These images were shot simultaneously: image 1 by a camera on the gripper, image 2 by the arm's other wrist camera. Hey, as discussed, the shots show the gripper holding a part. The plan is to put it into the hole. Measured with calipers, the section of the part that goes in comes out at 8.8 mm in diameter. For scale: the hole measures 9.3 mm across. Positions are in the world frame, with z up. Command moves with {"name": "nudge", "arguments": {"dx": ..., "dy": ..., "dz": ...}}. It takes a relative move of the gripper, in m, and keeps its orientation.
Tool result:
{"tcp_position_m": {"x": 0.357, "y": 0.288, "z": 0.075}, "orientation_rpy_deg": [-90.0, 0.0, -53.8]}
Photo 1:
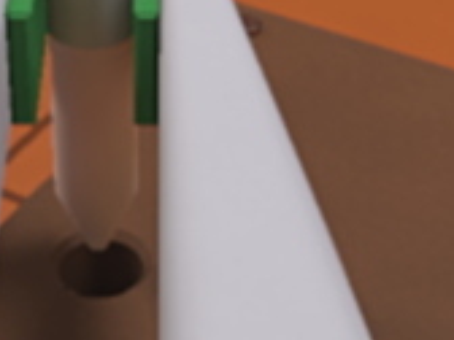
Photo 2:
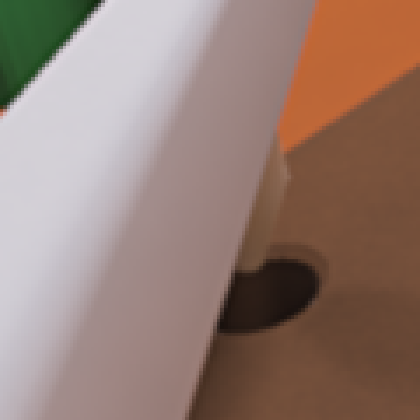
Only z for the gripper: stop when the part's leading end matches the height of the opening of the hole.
{"name": "nudge", "arguments": {"dx": 0.000, "dy": 0.000, "dz": -0.003}}
